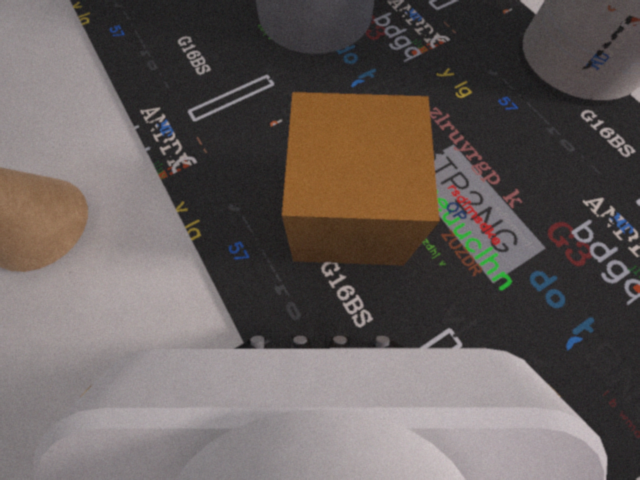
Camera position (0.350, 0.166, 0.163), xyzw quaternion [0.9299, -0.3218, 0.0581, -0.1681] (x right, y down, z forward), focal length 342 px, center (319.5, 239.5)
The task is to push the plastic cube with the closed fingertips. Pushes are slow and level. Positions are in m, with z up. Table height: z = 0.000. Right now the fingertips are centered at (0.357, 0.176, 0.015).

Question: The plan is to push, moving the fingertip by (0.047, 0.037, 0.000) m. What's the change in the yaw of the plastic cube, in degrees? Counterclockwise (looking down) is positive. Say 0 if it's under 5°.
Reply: 0

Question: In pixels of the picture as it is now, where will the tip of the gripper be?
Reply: (350, 210)

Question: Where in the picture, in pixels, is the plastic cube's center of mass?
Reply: (353, 187)

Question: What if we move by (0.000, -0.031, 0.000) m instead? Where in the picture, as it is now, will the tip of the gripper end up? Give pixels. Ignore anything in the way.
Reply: (369, 401)

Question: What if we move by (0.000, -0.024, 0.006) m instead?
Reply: (359, 387)

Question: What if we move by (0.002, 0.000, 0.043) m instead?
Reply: (325, 319)

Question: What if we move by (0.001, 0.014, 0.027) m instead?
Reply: (297, 294)
